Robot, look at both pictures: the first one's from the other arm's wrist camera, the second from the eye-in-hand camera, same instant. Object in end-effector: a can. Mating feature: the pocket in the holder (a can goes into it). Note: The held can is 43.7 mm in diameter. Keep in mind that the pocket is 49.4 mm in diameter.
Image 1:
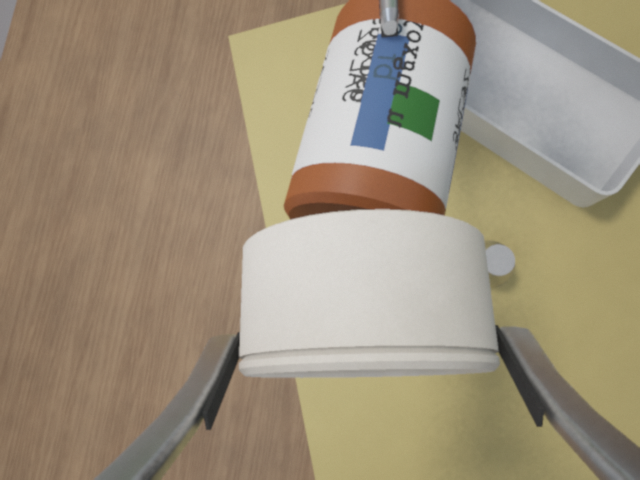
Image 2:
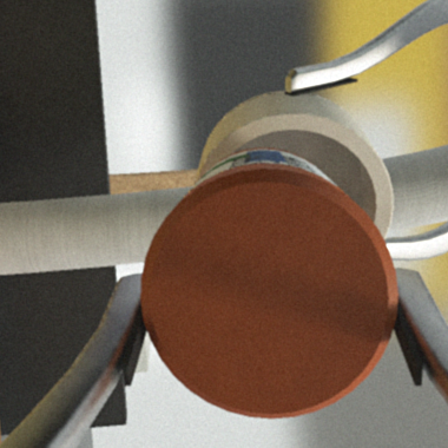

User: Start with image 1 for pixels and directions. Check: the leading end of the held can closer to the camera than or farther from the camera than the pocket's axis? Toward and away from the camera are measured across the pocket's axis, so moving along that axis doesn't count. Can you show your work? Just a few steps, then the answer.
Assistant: Image 1: leading end at (358, 232), pocket at (361, 251)
Image 2: leading end at (263, 224), pocket at (291, 210)
Let g be the gap along the axis, d the offset away from image 1's camera, and s the offset to the right in image 1
s ≈ -0.5 mm
In image 1 it looks 5.2 mm out along the axis: 0.96 g - 0.28 d = 5.2
In image 2 it looks -8.4 mm across the axis (right is positive): -0.99 d + 0.11 s = -8.4
Solving: g = 7.9 mm, d = 8.4 mm
So: farther

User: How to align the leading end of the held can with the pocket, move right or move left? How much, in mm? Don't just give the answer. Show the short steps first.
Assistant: Leading end at (358, 232), pocket at (361, 251)
Gap along the axis ≈ 7.8 mm
Pushed straight in, it lands at (359, 260)
Its miss has a component of 2.0 px left
Scale that way ≈ 3.84 px/mm
Offset = 2.0 / 3.84 = 0.5 mm
So: right, 0.5 mm

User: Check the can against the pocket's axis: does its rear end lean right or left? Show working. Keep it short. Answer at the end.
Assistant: Leading end at (358, 232)
50 mm back along its center line: (394, 79)
If it were straight, that would be at (351, 77)
The difference has a component of 42.4 px right
At about 3.31 px/mm, that's 42.4 / 3.31 = 12.8 mm
Its rear end leans asin(12.8 / 50) = 15° that way, so its leading end points left
So: right
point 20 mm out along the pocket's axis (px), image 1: (358, 179)
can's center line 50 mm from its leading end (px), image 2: (265, 274)
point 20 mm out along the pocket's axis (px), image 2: (295, 241)
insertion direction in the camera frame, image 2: [0.07, -0.34, 0.94]
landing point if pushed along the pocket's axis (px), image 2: (262, 212)
